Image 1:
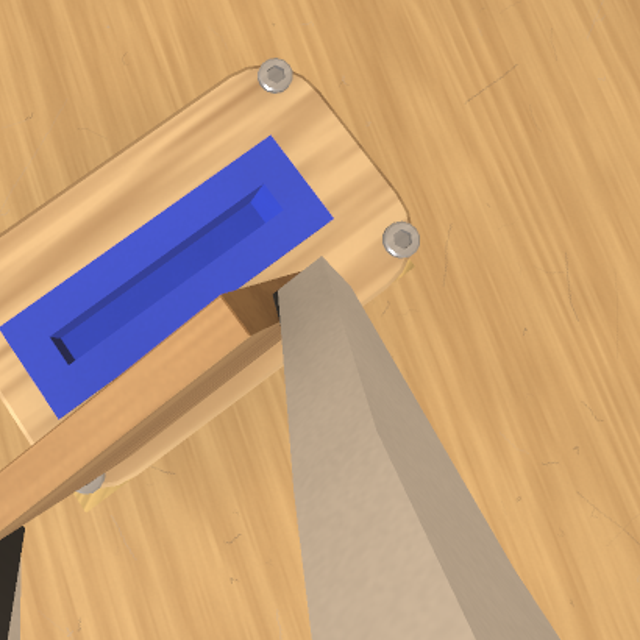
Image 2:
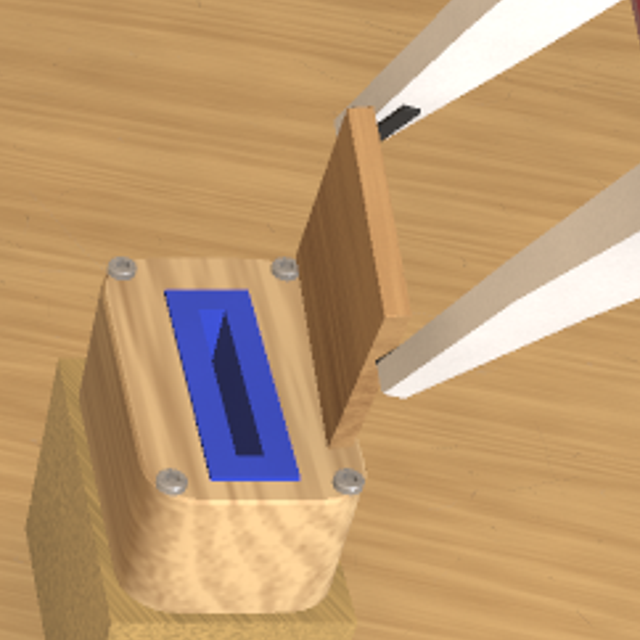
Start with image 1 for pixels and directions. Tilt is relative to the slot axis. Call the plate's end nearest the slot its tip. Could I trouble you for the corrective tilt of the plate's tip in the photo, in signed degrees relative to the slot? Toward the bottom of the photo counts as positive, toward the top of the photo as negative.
+7°
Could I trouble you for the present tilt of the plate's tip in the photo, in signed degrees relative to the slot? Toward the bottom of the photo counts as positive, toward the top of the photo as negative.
-7°
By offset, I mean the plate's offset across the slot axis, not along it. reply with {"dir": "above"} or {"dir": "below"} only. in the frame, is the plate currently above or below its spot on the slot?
{"dir": "below"}
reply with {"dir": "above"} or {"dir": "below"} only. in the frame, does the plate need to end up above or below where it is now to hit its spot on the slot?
{"dir": "above"}
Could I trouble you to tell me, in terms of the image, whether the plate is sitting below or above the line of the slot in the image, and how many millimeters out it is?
Below, 15.7 mm
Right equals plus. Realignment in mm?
-9.2 mm
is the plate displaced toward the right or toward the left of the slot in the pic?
toward the right
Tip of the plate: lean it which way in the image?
Left
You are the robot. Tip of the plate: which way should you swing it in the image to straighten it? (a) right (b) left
b
